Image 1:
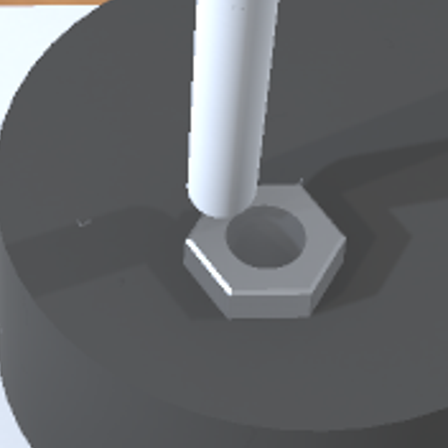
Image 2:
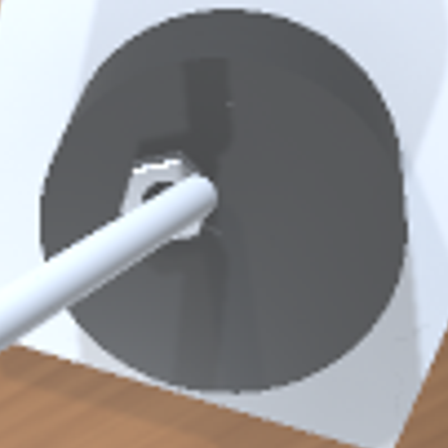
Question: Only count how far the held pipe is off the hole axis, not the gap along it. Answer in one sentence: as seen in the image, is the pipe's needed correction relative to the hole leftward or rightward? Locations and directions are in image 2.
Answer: Its needed correction is leftward.

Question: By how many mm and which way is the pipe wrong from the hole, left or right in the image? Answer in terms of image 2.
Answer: 4.8 mm right

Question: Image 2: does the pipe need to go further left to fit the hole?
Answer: yes

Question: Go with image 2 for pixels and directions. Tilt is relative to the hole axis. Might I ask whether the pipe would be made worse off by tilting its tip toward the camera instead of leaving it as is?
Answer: No

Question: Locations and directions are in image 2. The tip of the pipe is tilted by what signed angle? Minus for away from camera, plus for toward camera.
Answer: -4°

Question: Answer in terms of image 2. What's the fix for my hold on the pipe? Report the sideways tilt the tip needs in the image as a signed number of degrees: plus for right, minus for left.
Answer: -20°

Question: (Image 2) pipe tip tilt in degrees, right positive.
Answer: 20

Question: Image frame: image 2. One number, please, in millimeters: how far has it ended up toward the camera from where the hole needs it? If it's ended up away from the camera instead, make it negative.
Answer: +3.9 mm
